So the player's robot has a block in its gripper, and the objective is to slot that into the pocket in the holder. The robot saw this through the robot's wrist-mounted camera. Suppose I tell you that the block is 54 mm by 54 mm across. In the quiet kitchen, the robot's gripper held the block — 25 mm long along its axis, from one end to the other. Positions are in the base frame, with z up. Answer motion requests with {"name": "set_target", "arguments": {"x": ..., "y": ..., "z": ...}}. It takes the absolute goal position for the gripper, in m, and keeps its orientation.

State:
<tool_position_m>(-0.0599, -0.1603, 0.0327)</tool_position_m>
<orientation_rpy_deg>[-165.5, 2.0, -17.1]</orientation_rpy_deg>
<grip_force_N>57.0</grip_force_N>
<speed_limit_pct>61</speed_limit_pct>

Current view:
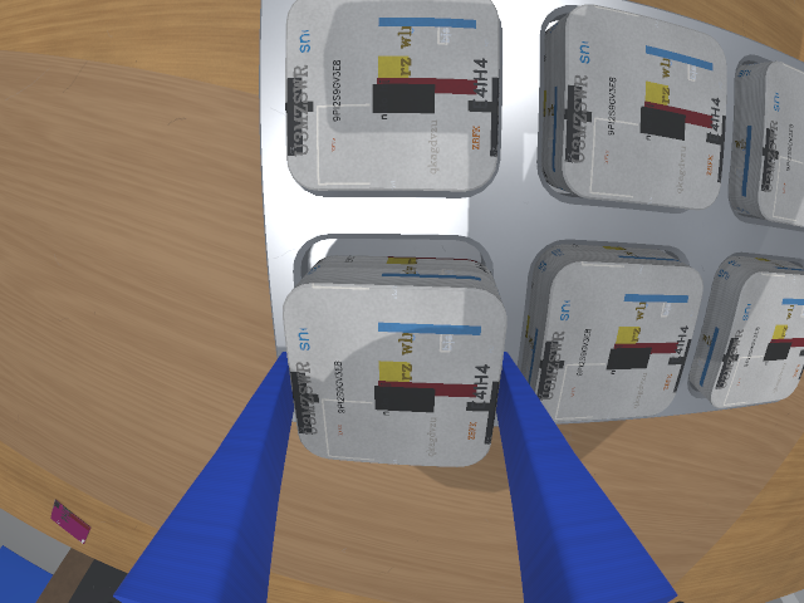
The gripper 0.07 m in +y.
{"name": "set_target", "arguments": {"x": -0.0599, "y": -0.0903, "z": 0.0327}}
